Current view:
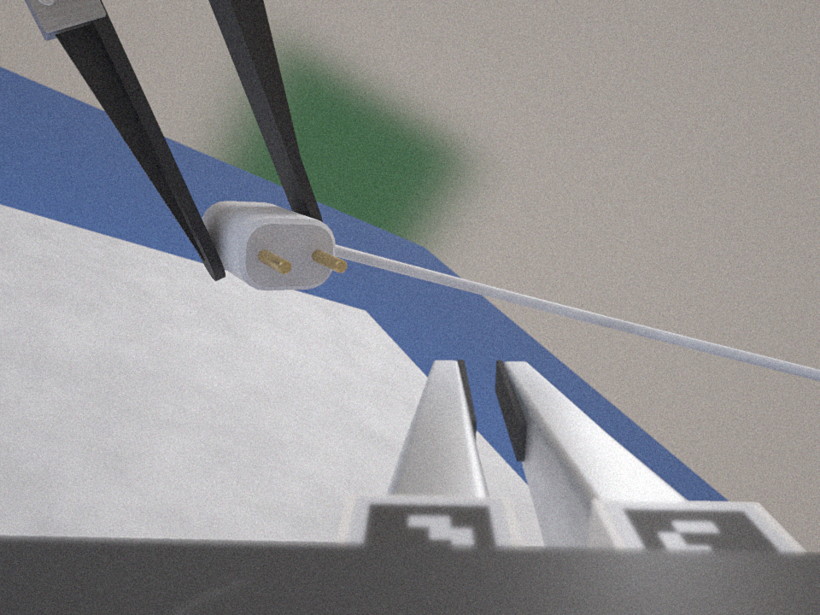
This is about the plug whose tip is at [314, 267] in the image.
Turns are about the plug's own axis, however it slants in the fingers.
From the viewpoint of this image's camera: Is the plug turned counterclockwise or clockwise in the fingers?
Clockwise

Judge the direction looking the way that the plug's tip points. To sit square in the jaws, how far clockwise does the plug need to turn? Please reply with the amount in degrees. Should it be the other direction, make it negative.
26
